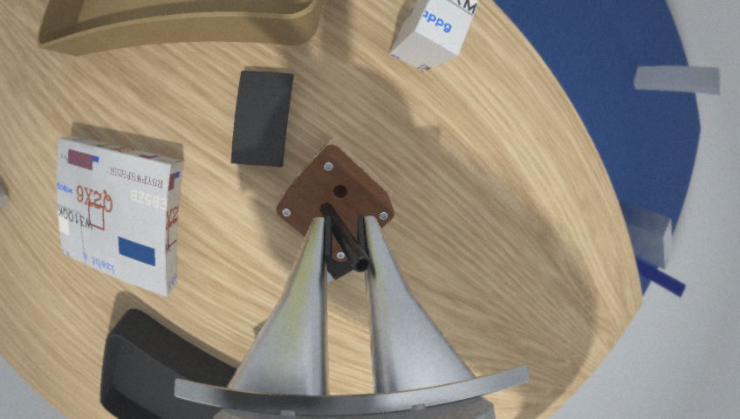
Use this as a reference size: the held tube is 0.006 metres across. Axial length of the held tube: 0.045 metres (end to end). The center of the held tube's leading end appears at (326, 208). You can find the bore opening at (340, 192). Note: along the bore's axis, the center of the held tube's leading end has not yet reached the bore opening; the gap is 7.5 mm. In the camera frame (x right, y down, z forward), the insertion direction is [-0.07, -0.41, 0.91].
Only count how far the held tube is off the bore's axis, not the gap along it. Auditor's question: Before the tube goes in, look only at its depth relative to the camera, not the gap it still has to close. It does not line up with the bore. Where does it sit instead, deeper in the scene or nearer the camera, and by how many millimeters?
Deeper in the scene, 6 mm
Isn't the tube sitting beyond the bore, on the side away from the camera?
Yes
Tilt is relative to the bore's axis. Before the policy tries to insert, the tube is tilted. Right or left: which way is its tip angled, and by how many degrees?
Left, 18.1 degrees
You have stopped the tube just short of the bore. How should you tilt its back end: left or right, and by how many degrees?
Left, 18.1°
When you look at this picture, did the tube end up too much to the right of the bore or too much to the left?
left
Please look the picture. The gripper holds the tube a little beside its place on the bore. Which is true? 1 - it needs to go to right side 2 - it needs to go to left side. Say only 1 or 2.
1
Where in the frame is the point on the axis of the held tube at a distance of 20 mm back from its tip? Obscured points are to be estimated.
(338, 228)
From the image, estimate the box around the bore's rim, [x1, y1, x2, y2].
[333, 185, 347, 198]
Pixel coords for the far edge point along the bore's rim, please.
(339, 198)
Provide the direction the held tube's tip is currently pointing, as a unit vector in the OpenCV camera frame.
[-0.38, -0.39, 0.84]
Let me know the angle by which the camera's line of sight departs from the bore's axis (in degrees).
20.4
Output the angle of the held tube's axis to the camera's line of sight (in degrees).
27.0
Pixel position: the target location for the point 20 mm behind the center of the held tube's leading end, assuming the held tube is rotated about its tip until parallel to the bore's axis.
(322, 229)
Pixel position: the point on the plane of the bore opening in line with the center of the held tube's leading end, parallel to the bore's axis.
(327, 202)
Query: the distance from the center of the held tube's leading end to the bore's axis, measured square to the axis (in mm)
8
